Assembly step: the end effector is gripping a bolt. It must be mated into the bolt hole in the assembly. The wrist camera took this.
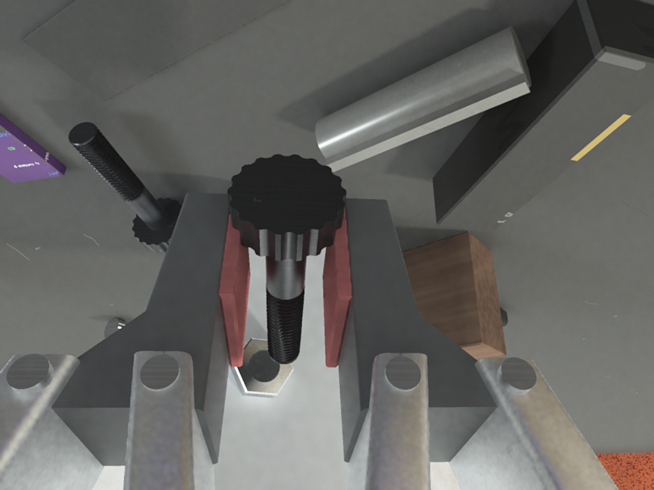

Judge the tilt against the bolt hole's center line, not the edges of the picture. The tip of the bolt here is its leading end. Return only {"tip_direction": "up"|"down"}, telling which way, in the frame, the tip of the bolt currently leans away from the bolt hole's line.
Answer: {"tip_direction": "down"}

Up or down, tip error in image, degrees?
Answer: Down 15°

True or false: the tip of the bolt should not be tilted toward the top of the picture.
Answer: False

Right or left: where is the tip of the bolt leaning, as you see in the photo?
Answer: right

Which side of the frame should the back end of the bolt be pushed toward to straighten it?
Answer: Right
